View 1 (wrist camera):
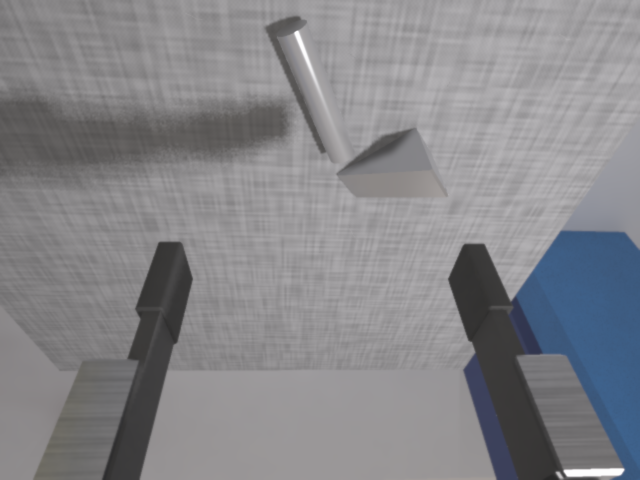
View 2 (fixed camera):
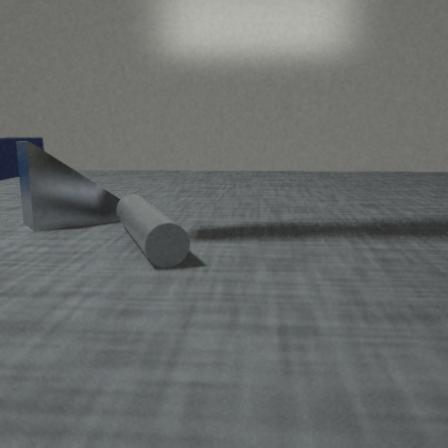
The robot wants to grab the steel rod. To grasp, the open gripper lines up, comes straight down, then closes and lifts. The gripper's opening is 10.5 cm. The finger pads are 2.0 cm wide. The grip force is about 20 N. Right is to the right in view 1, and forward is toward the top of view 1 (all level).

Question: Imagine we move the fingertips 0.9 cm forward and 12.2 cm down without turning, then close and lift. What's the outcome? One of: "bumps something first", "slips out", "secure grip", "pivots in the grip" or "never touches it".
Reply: slips out

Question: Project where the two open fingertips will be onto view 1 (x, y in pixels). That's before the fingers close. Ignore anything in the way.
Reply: [225, 93] and [402, 98]

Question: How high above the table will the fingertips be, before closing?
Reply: 1.5 cm

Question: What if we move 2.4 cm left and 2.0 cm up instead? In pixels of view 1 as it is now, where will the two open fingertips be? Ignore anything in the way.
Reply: [106, 306] and [403, 305]

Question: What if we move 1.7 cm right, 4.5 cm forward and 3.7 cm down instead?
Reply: [224, 105] and [499, 111]
